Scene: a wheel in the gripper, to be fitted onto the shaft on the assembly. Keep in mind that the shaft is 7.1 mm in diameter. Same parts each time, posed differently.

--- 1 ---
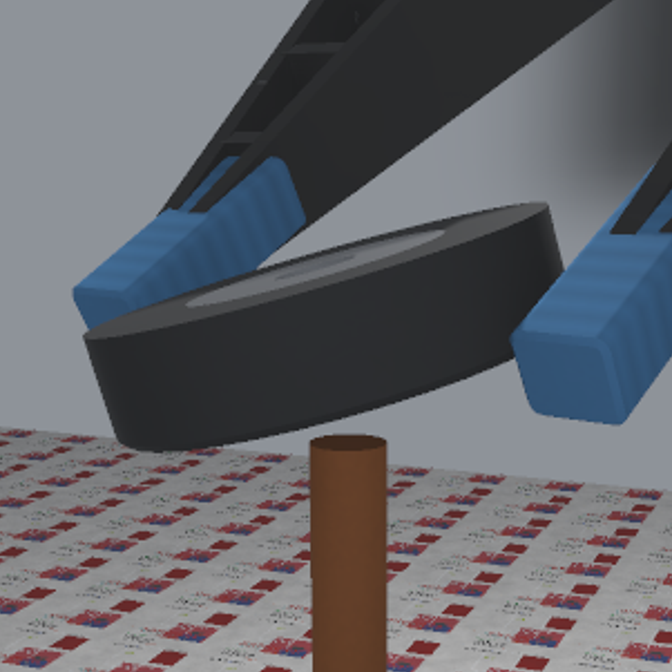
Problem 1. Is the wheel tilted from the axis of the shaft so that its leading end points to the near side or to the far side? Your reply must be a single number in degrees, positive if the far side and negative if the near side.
-1
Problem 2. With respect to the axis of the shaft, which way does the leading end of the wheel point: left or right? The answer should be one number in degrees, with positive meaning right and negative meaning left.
15
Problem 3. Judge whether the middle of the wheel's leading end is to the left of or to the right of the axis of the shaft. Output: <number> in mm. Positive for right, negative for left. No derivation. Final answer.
-0.1
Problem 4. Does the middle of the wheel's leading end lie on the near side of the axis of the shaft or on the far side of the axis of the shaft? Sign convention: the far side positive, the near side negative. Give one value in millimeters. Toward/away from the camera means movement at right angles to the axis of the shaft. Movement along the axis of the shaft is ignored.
2.2

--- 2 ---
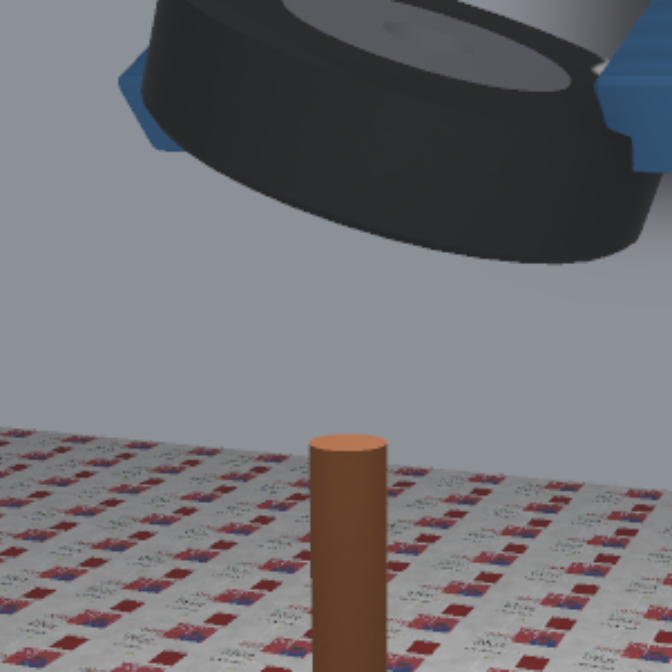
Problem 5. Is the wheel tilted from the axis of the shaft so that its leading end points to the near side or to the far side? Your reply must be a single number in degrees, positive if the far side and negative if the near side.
15
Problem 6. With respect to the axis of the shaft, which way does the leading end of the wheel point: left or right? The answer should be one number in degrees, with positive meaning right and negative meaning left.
-15
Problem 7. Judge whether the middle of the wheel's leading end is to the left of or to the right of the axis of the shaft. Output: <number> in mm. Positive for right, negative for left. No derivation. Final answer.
4.1
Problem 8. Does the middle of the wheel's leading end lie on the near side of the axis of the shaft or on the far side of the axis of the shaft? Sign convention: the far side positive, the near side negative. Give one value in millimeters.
-3.7

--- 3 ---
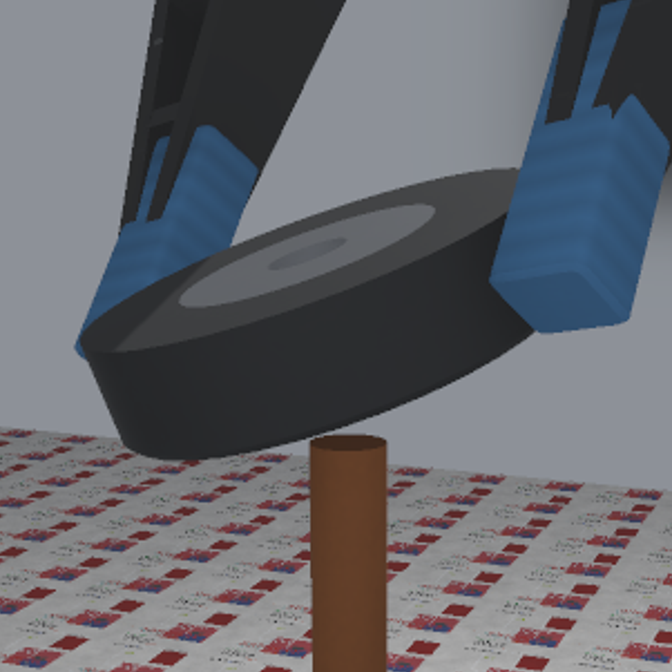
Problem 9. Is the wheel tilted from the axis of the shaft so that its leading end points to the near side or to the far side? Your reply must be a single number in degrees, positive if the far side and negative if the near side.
5
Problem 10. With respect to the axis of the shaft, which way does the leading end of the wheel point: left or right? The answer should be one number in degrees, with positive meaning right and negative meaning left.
19
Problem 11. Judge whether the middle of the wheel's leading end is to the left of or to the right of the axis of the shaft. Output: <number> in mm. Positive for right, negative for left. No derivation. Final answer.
-0.2
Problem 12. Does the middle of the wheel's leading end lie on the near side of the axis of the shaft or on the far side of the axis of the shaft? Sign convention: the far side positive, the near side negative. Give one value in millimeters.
2.7

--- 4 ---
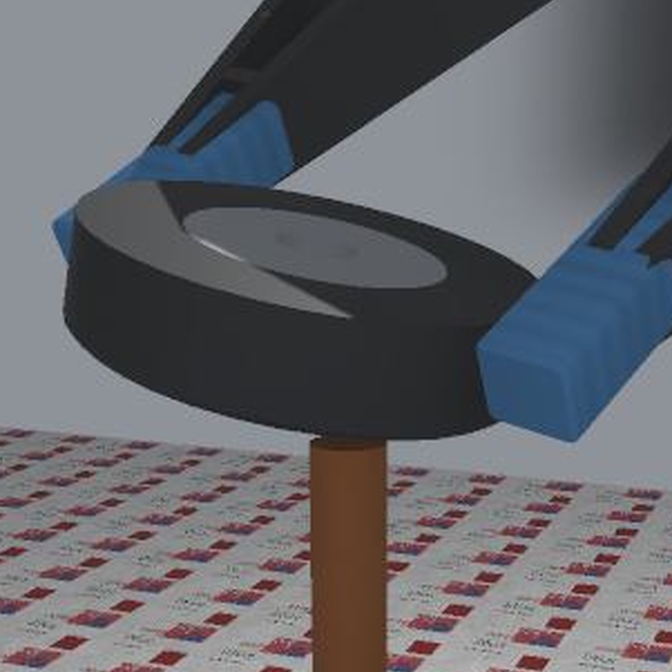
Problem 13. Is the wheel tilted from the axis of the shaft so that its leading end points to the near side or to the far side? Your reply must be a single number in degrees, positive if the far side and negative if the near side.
9
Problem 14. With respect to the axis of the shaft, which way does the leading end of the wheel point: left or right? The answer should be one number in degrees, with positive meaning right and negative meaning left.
-11
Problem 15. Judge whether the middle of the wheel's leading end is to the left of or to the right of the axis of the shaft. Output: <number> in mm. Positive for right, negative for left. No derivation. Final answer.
-4.6
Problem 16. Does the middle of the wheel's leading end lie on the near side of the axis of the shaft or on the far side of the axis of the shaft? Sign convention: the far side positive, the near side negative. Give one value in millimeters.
5.5

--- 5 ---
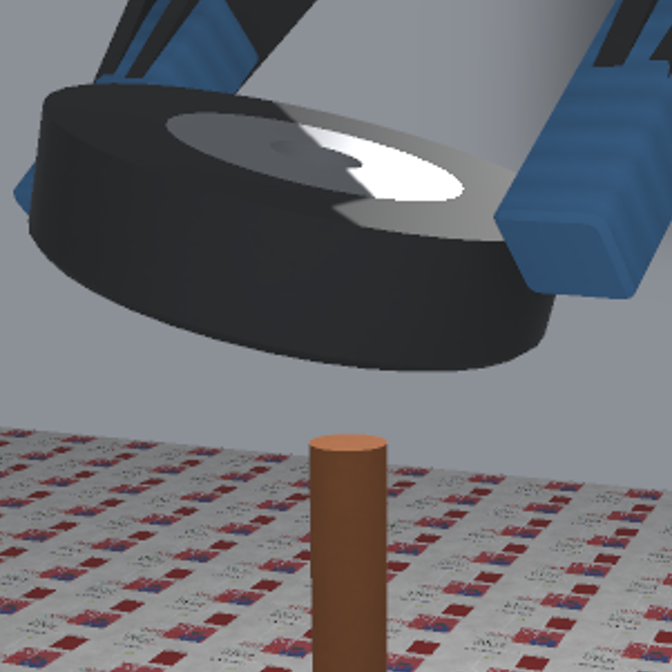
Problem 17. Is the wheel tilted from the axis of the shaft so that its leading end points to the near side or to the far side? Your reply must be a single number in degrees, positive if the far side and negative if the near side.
10
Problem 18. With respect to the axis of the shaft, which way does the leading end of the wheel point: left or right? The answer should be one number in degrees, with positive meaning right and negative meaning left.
-12
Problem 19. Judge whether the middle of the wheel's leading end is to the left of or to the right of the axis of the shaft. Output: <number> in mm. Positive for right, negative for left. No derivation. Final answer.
-4.7
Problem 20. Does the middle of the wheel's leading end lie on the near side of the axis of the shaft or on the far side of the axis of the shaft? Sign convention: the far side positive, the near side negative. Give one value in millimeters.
-7.2

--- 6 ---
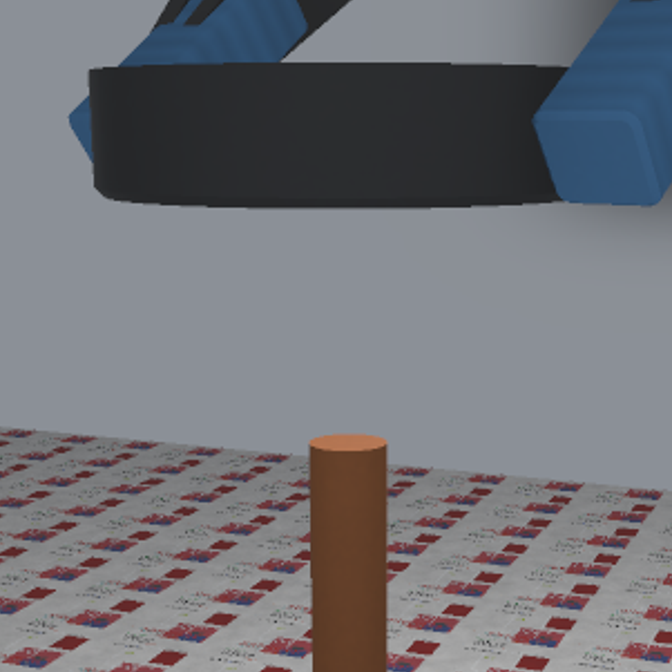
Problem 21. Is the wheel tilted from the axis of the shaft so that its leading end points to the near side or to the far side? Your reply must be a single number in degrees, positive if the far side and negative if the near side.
0
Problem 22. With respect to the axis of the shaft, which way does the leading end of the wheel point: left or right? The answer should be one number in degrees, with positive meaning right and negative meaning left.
0
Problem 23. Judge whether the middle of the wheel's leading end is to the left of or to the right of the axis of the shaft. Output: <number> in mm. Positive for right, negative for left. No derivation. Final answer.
0.0
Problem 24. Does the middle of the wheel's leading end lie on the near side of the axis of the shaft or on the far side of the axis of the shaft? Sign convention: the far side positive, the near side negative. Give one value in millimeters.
0.0

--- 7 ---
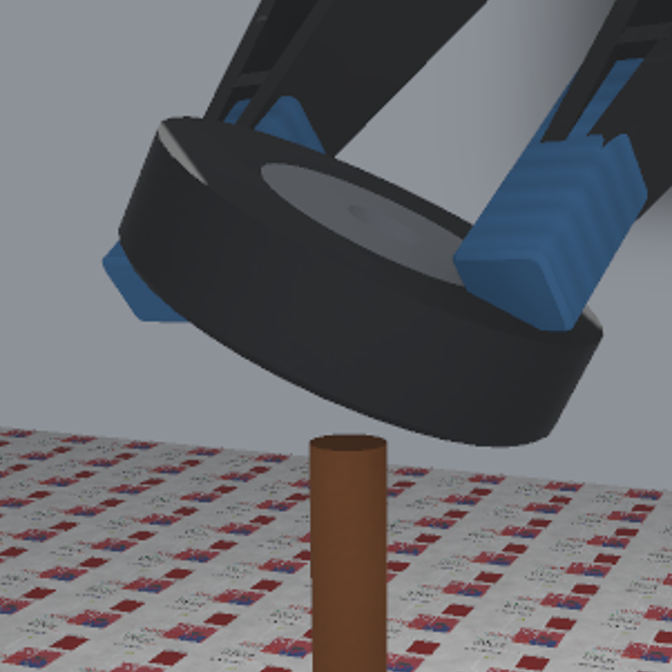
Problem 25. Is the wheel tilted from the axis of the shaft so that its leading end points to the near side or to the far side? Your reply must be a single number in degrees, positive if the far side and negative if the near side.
9
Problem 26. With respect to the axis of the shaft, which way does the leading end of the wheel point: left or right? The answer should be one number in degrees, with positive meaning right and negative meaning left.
-24
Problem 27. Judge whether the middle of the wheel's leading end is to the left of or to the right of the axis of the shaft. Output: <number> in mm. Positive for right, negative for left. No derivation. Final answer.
-0.7
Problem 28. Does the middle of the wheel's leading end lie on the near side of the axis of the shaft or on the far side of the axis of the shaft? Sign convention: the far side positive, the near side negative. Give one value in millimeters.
3.0

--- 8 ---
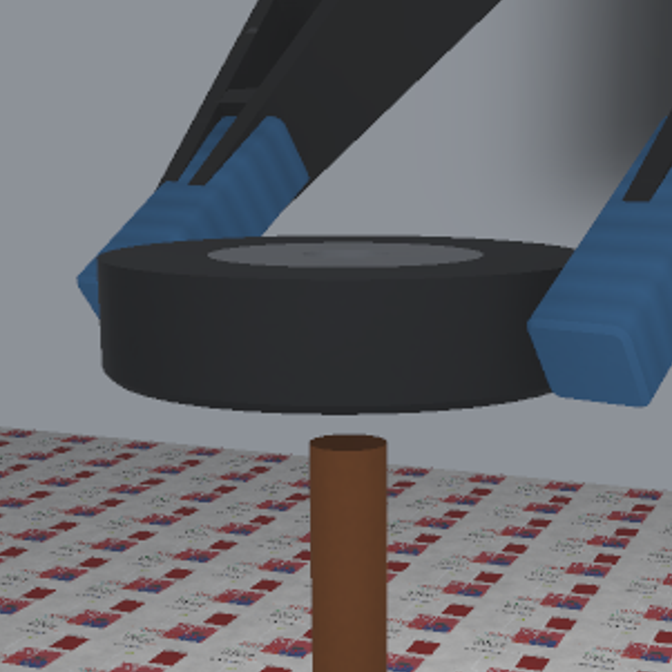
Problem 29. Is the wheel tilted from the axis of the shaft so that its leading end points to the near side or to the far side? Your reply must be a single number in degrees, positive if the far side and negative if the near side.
0
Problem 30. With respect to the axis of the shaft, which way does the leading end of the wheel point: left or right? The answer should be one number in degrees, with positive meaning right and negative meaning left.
0
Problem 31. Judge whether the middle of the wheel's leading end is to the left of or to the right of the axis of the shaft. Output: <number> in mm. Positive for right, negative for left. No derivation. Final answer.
-0.1
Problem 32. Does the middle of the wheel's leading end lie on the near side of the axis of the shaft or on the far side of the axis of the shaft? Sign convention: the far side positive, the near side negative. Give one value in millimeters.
0.0
